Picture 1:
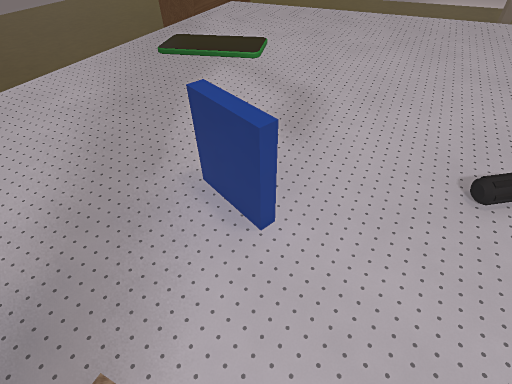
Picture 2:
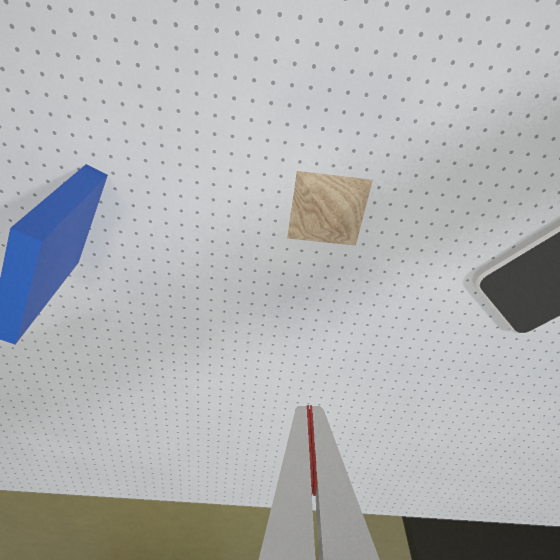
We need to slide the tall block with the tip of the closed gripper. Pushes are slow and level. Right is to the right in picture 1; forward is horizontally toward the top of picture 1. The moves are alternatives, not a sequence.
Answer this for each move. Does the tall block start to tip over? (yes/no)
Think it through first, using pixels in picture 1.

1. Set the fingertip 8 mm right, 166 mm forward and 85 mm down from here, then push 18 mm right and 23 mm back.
Center of mass: [232, 156]
Path: [184, 101] to [205, 117]
The push is 54 mm up, and the edge of the base is 34 mm past the center of mass.
Tipping takes table friction over about 0.6, and most tables have less.
Answer: no

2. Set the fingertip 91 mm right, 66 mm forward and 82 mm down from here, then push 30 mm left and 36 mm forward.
Center of mass: [232, 156]
Path: [326, 194] to [259, 150]
The push is 56 mm up, and the edge of the base is 34 mm past the center of mass.
Tipping takes table friction over about 0.6, and most tables have less.
Answer: no

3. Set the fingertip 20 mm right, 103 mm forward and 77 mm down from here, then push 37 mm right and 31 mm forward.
Center of mass: [232, 156]
Path: [183, 142] to [252, 113]
The push is 61 mm up, and the edge of the base is 6 mm past the center of mass.
Tipping takes table friction over about 0.1, and most tables have more.
Answer: yes
